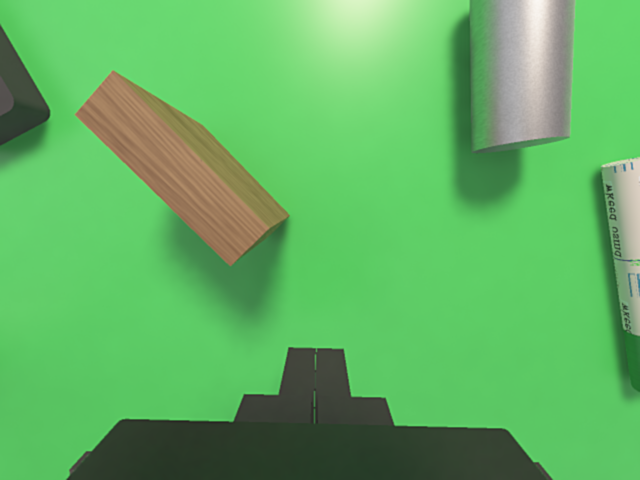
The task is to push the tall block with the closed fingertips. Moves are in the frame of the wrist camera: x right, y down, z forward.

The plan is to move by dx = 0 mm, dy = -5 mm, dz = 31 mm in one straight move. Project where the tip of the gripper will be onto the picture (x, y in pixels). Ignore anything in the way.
(316, 336)

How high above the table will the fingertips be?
13 mm

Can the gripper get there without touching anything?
Yes.

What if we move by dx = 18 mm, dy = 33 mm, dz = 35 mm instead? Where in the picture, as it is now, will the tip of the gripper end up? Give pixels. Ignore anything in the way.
(347, 397)

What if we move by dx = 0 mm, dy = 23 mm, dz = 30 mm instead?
(316, 385)

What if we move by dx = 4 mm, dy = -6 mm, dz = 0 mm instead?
(324, 357)

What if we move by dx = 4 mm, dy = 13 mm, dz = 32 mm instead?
(323, 366)

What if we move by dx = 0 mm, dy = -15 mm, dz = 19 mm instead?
(316, 325)

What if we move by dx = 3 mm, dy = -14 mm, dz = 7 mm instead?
(321, 334)

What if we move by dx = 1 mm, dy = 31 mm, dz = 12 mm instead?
(316, 420)
